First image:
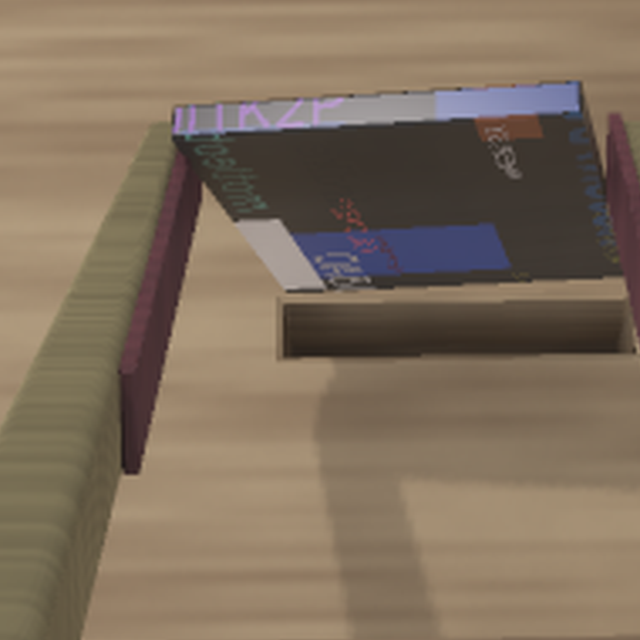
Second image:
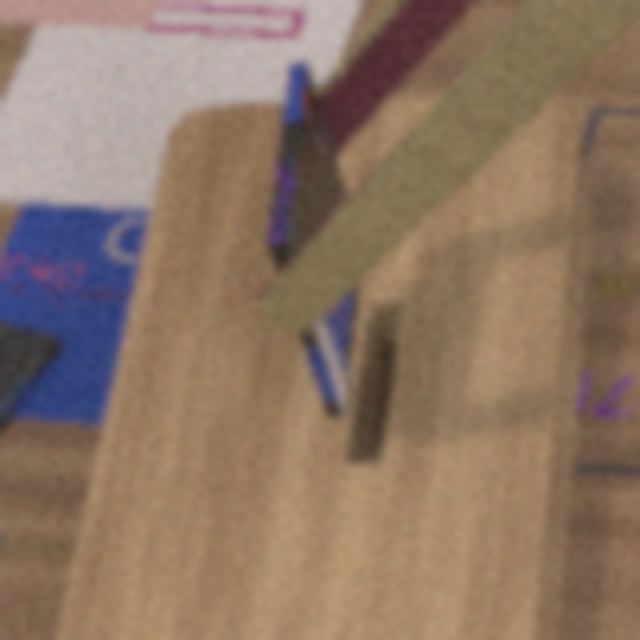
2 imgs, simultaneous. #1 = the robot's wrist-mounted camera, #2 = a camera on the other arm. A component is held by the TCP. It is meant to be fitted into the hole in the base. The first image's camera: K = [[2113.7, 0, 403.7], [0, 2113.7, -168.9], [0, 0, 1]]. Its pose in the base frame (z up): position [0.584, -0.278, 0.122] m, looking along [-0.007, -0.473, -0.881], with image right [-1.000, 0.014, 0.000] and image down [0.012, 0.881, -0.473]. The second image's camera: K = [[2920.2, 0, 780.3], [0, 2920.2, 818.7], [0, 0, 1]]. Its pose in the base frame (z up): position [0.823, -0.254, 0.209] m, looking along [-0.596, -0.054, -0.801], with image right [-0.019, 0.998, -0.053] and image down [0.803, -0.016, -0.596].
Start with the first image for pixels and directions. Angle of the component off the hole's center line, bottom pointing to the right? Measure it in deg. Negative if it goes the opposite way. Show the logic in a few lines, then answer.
Bottom at (454, 272)
30 mm back along its center line: (379, 121)
If it were straight, that would be at (465, 122)
The difference has a component of 85.8 px to the left
At about 17.17 px/mm, that's 85.8 / 17.17 = 5.0 mm
Its back end leans asin(5.0 / 30) = 10° that way, so its bottom points to the right
Answer: +10

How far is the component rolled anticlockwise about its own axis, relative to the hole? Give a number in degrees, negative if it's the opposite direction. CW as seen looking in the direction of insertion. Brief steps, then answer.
Across its bottom, its midline runs from (288, 280) to (624, 263)
Matched to the hole, that would run from (288, 282) to (624, 261)
So it's rolled about 1° clockwise
Answer: -1

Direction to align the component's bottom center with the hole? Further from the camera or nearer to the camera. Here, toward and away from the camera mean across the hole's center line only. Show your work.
The first image: bottom at (454, 272), hole at (458, 326)
The second image: bottom at (347, 332), hole at (373, 379)
Let g be the gap along the axis, d the offset away from the first image's camera, and s the offset to the right in the first image
s ≈ -0.6 mm
In the first image it looks 3.7 mm out along the axis: 0.26 g + 0.97 d + 0.01 s = 3.7
In the second image it looks 5.8 mm out along the axis: 0.72 g + 0.25 d + 0.64 s = 5.8
Solving: g = 8.0 mm, d = 1.7 mm
Answer: Nearer

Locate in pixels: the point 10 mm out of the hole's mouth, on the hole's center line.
(462, 288)

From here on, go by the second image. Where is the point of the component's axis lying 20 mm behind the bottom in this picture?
(310, 221)

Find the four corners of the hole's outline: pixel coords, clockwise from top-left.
(368, 302), (401, 301), (379, 459), (344, 460)

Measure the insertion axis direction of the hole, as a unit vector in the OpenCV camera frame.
[0.05, 0.60, 0.80]

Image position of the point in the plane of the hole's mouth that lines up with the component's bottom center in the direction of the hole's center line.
(358, 382)

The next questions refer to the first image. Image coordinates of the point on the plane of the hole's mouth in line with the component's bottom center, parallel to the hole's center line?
(452, 303)

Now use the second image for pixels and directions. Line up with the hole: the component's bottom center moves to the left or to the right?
Right
